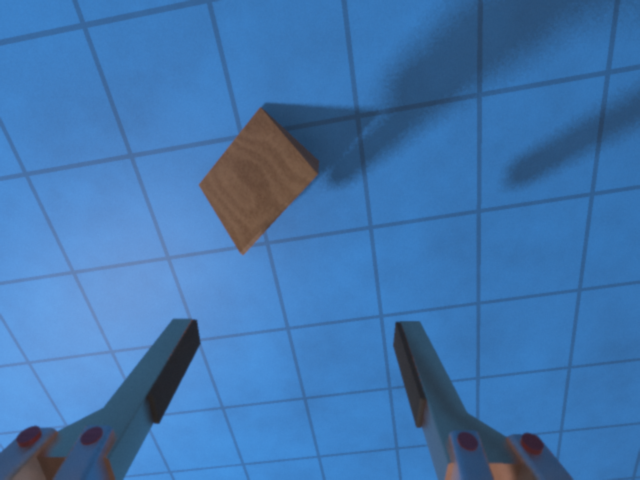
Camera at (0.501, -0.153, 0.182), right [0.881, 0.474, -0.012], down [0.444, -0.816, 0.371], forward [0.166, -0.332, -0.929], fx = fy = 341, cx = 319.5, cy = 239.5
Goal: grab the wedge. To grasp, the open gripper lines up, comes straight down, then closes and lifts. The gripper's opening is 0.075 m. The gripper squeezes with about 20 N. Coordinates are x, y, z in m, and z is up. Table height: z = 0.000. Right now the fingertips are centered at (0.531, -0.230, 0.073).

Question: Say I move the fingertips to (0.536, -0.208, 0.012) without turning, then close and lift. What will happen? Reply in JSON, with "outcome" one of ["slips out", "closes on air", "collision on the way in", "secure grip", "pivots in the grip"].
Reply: {"outcome": "collision on the way in"}

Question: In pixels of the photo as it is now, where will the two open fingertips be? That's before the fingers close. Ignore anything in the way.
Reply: (262, 235) and (403, 236)

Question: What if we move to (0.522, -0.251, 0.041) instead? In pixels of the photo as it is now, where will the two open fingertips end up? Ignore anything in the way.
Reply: (188, 316) and (342, 317)

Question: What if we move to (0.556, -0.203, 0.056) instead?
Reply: (292, 284) and (472, 286)

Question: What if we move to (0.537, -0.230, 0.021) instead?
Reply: (243, 275) and (385, 277)

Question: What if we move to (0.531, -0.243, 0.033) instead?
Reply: (216, 301) and (365, 302)

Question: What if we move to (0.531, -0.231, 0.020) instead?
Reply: (232, 271) and (373, 272)

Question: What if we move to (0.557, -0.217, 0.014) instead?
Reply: (289, 267) and (426, 268)

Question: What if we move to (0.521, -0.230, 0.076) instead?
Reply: (170, 325) and (372, 327)

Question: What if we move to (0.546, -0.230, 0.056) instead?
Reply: (244, 321) and (415, 322)
